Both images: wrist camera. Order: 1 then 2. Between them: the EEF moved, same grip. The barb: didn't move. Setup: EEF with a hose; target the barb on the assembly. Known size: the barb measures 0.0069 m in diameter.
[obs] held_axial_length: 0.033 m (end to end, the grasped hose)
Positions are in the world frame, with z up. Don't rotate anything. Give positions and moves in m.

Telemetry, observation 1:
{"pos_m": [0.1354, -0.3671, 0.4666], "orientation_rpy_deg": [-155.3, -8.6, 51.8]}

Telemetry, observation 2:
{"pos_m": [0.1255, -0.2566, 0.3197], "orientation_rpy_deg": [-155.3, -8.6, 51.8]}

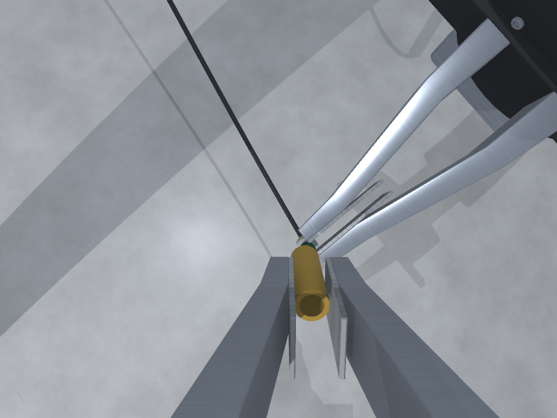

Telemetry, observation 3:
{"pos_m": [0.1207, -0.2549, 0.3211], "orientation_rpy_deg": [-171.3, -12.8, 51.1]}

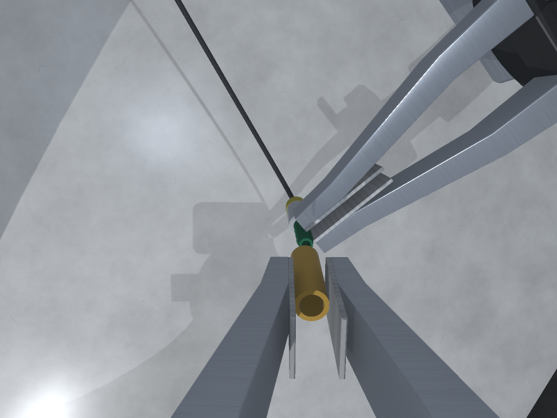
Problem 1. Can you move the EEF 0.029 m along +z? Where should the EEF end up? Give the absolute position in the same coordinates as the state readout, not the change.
[0.1207, -0.2549, 0.3501]
